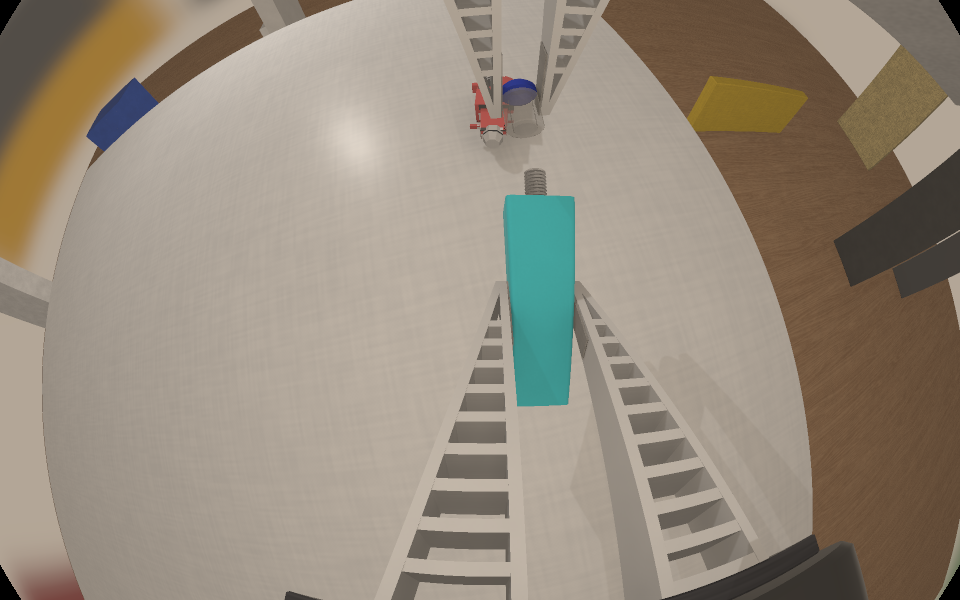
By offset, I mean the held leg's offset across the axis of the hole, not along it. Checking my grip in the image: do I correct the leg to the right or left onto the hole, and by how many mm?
Left, 0.7 mm
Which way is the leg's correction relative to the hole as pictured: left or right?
Left
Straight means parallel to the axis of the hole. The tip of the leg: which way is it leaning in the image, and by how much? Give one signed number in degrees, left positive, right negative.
-6°
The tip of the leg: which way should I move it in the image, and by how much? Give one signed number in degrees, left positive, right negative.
6°
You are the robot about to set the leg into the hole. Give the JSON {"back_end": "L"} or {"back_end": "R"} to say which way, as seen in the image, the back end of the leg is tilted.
{"back_end": "L"}
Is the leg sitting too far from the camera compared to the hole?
Yes
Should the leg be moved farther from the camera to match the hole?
No
